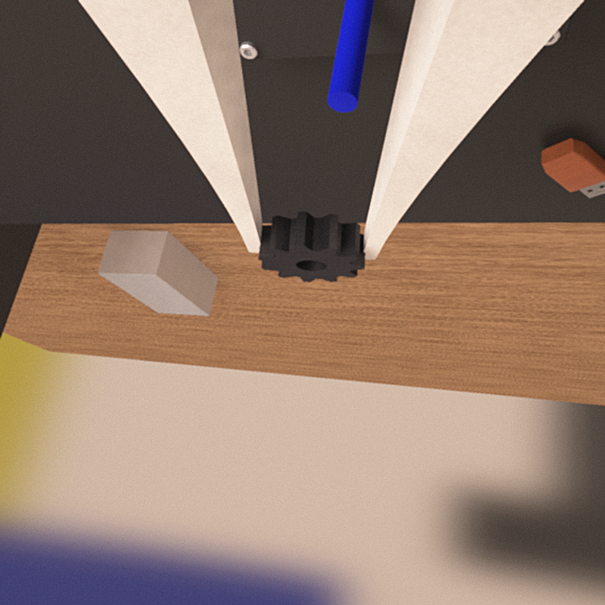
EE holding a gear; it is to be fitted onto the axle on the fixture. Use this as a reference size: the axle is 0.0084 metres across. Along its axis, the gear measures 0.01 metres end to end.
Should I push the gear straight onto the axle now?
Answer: Not yet. Tilt the gear's rear end 6° left and 3° towards the camera, pivoting on its leading end. Move the gear 1.7 mm right and 23.4 mm towards the camera. Then guide it straight on.
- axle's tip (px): [342, 102]
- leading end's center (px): [313, 234]
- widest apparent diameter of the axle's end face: 30 px
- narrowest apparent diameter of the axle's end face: 20 px
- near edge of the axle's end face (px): [344, 91]
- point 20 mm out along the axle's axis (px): [331, 163]
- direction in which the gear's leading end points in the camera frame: [0.07, -0.96, 0.27]
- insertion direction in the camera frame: [0.16, -0.93, 0.33]
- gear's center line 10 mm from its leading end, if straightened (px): [308, 264]
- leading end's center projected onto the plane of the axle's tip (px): [328, 150]
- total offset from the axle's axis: 23.5 mm
